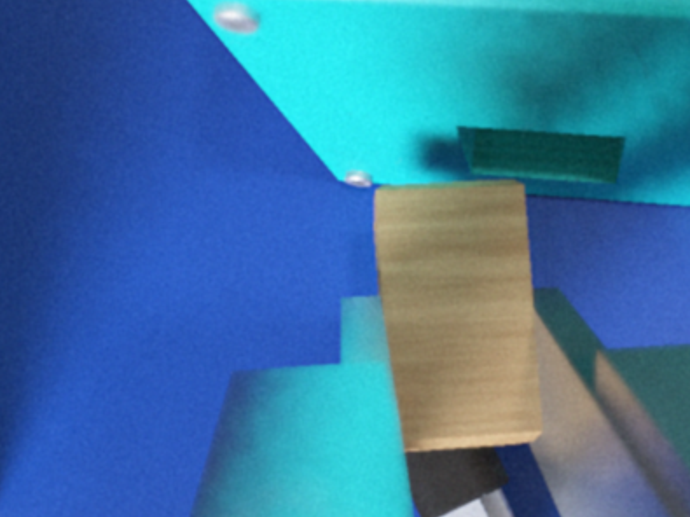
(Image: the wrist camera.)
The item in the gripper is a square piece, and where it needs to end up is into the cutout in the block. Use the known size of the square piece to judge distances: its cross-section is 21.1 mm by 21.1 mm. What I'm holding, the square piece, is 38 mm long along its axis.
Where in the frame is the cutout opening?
(541, 156)
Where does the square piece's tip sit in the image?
(443, 200)
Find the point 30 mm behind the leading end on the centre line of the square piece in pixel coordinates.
(457, 396)
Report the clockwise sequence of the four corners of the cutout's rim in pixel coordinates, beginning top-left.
(455, 125), (626, 136), (616, 183), (471, 173)
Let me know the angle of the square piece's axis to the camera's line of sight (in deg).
75°
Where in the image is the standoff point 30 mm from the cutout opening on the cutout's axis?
(523, 351)
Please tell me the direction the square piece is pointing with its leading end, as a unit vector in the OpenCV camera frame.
[-0.07, -0.99, 0.08]
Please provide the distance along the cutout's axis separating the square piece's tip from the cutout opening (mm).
8.1 mm
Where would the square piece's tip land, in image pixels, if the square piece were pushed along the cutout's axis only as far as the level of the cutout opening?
(448, 147)
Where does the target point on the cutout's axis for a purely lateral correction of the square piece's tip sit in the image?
(536, 209)
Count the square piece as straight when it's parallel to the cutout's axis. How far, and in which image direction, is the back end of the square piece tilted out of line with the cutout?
10° to the right
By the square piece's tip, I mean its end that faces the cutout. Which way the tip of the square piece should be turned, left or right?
It should be turned to the right.
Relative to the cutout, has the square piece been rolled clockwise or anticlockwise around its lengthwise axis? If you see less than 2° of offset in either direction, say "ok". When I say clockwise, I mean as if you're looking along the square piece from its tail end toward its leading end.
Clockwise
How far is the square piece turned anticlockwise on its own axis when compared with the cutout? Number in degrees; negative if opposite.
-12
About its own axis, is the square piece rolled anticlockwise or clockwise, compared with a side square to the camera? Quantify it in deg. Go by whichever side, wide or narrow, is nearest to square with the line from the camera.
Clockwise, 6°
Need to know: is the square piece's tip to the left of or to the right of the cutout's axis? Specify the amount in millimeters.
Left, 14.3 mm
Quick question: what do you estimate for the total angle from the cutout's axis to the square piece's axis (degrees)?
10°
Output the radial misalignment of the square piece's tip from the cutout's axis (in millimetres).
14.3 mm
